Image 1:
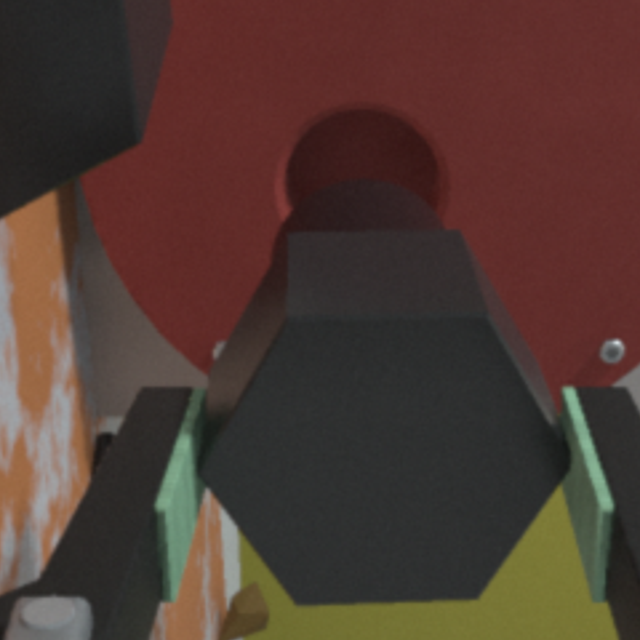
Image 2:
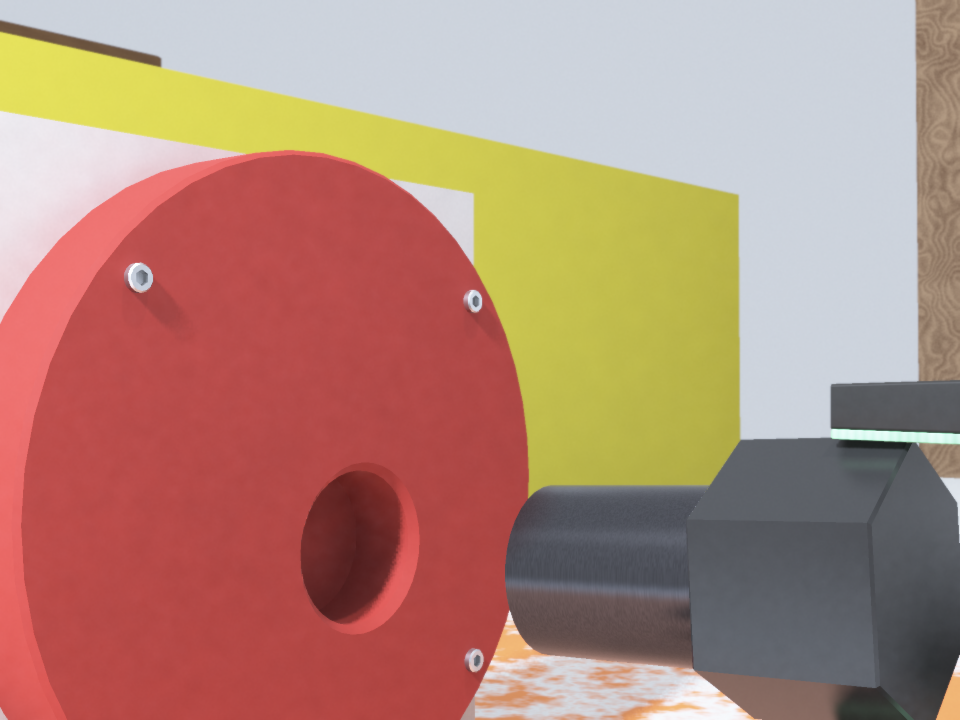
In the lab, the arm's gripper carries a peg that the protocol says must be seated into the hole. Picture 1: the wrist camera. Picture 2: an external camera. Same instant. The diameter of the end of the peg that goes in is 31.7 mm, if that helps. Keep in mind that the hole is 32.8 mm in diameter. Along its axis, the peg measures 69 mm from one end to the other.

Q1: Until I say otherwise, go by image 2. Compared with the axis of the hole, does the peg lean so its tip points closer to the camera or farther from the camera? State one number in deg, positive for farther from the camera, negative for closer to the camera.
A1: -1
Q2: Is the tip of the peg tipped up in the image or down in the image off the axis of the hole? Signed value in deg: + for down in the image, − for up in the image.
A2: 3
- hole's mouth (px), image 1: (362, 188)
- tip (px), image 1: (362, 267)
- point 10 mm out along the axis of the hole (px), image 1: (362, 202)
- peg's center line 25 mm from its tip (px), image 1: (369, 325)
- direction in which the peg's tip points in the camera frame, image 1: [-0.06, -0.41, 0.91]
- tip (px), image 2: (554, 569)
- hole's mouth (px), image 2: (362, 547)
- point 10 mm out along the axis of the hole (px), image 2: (397, 551)
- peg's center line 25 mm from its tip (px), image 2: (672, 574)
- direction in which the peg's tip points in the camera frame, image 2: [-0.80, 0.06, 0.60]
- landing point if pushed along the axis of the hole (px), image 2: (361, 547)
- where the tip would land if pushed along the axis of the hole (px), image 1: (362, 187)
